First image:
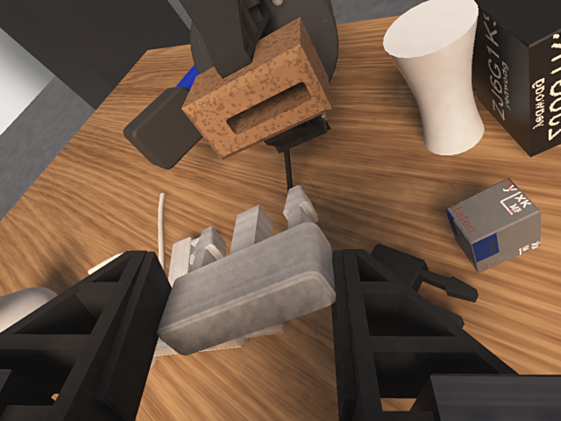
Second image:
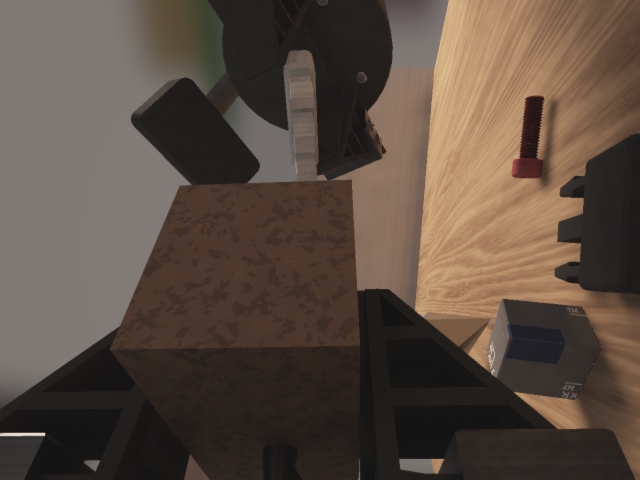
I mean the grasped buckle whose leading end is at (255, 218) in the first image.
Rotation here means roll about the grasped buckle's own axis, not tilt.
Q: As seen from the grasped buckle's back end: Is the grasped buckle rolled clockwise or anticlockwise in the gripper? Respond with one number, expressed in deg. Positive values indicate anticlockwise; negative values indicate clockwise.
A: 28

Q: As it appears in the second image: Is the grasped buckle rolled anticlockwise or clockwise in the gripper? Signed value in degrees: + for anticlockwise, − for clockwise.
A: -28

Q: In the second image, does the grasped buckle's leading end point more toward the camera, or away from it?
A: Toward
